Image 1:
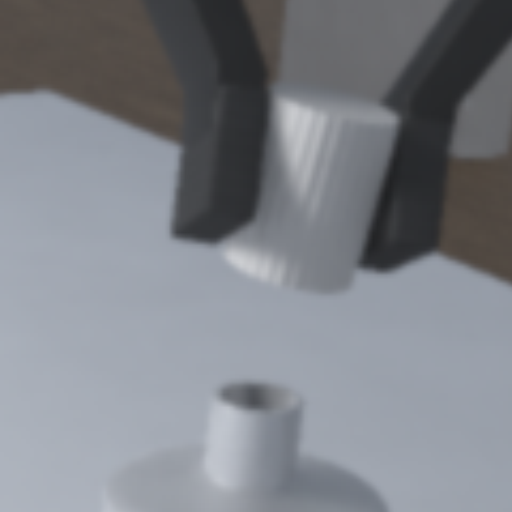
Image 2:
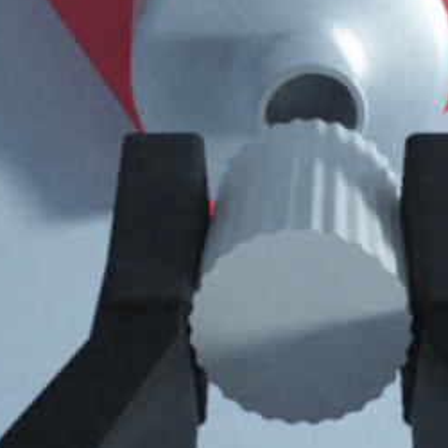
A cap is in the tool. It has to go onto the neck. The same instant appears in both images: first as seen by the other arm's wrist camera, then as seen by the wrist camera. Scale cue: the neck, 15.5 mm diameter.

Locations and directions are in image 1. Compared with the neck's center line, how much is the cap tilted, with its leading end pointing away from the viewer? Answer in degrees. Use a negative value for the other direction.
-1

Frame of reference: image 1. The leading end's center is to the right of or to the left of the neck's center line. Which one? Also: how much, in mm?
right, 3 mm

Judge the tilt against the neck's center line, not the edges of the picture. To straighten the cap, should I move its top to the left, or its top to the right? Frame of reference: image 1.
Top to the left

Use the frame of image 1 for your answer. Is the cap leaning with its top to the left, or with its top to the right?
Top to the right

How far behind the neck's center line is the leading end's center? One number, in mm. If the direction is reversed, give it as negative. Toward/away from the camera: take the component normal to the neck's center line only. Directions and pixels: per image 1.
3

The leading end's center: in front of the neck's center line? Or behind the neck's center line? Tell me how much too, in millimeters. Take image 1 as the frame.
behind, 3 mm

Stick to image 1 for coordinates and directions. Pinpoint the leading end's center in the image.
(288,269)

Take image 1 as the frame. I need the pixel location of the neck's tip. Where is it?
(258,396)

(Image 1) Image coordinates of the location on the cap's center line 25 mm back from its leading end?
(328,124)

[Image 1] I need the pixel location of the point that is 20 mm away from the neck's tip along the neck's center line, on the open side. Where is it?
(270,283)

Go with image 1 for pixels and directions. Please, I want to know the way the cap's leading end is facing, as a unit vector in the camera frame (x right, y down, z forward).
[-0.23, 0.91, 0.34]

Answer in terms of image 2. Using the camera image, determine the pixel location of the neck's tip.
(311,117)

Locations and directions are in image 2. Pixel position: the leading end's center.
(308,203)

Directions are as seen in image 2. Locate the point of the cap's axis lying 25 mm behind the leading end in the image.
(301,310)

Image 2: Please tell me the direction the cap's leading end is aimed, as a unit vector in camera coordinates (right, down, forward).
[0.03, -0.32, 0.95]

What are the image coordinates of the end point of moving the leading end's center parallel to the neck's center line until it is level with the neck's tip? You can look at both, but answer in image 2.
(287,134)

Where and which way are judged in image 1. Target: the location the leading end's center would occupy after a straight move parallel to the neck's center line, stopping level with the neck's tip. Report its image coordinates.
(274,392)

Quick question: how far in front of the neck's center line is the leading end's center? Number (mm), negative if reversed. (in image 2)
-1

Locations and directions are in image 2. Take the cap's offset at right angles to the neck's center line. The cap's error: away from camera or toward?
Away from the camera.
